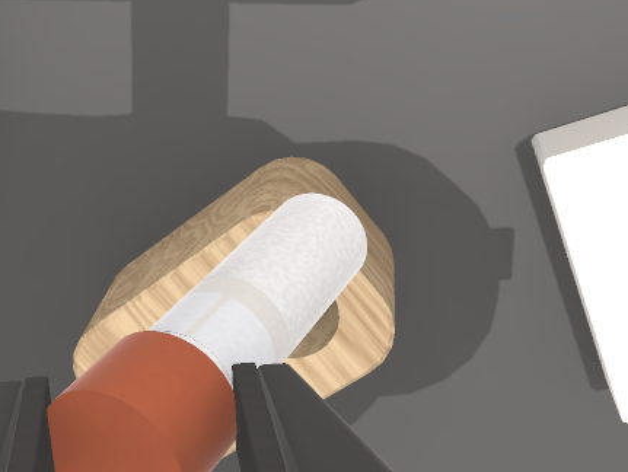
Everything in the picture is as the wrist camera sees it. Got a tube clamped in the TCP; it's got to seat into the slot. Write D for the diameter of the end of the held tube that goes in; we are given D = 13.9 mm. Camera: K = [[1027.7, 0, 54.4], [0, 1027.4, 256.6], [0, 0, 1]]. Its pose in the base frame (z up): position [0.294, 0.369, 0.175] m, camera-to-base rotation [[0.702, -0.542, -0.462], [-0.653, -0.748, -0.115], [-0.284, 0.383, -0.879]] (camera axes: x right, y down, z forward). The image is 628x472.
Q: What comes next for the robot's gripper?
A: Swing the tube's rear end 17° right and 7° toward the camera, pivoting on its leading end. Shift the tube 2.7 mm left and 17.5 mm away from the camera. Then slide it straight in.
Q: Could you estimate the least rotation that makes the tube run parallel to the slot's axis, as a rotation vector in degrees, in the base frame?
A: [8, 17, 0]
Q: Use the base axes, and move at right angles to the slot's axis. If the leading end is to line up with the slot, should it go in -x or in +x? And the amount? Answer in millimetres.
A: -x, 14.5 mm
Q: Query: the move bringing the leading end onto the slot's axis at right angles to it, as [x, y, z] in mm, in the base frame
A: [-14.5, -10.1, 0.0]
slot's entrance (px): (288, 314)
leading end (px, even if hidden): (320, 236)
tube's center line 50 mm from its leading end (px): (141, 427)
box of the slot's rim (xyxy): [238, 269, 339, 358]
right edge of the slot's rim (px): (338, 323)
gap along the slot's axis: 9.5 mm
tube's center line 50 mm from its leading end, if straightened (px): (292, 424)
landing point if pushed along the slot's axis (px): (324, 213)
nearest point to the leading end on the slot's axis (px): (282, 342)
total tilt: 19°
